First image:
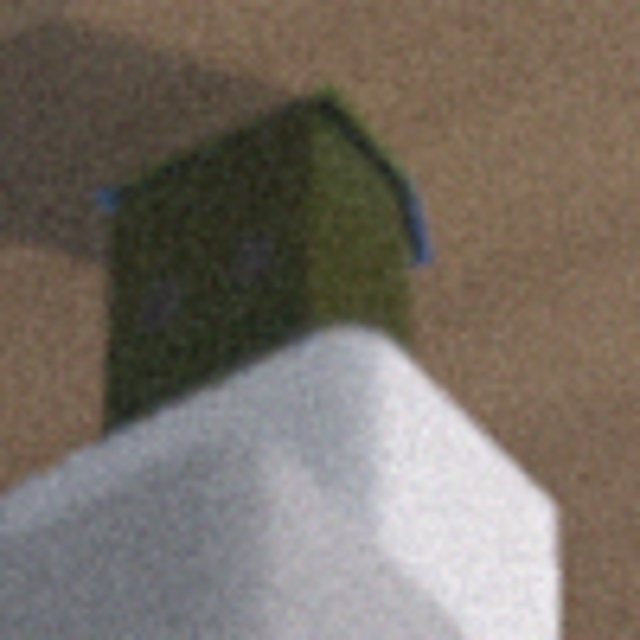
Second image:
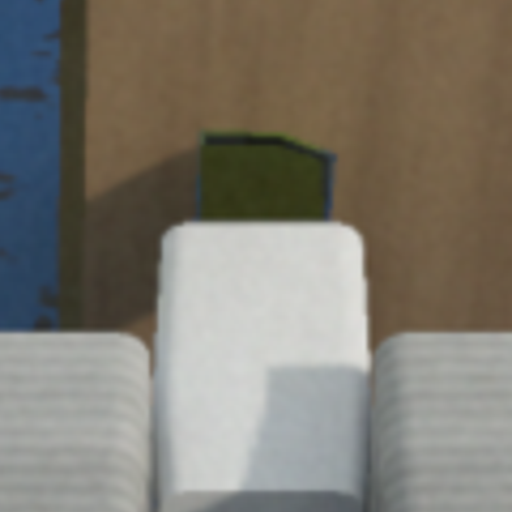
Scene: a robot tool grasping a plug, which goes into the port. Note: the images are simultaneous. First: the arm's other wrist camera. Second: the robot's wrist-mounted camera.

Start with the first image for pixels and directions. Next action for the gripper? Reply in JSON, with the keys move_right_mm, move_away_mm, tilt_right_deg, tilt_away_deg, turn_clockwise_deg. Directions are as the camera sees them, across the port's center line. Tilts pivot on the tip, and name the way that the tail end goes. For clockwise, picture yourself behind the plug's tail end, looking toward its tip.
{"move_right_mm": 0.2, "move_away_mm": 0.1, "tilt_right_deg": 0, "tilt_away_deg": 0, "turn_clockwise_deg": 3}
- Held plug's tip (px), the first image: (276, 220)
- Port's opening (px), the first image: (283, 218)
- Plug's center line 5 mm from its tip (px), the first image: (275, 334)
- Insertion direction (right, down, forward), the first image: [0.00, -0.83, 0.56]
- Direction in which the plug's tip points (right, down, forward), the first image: [0.00, -0.83, 0.56]
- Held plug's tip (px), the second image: (261, 195)
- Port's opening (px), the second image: (264, 192)
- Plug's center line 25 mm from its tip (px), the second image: (261, 476)
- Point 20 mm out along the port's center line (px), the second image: (265, 409)
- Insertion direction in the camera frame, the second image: [0.00, -0.54, 0.84]
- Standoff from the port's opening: 0.02 cm
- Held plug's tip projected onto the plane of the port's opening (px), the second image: (261, 194)
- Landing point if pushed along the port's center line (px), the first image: (276, 216)
